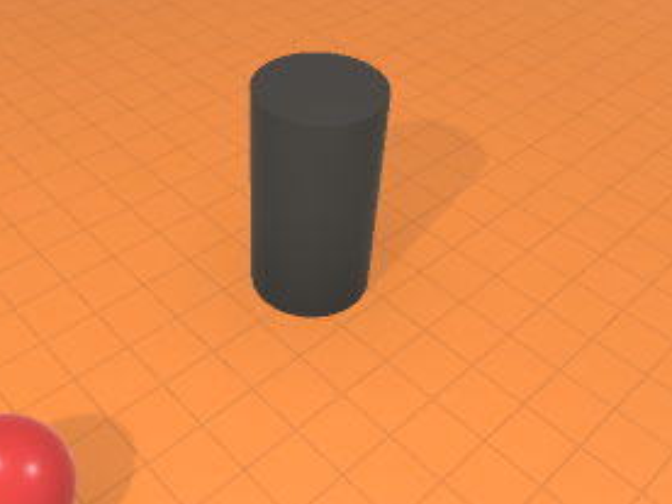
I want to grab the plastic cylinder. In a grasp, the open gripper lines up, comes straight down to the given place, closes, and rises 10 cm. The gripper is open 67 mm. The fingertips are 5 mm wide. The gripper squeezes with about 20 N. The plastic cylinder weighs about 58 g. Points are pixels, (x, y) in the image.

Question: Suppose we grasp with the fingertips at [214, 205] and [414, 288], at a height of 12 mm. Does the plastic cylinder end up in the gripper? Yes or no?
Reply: Yes
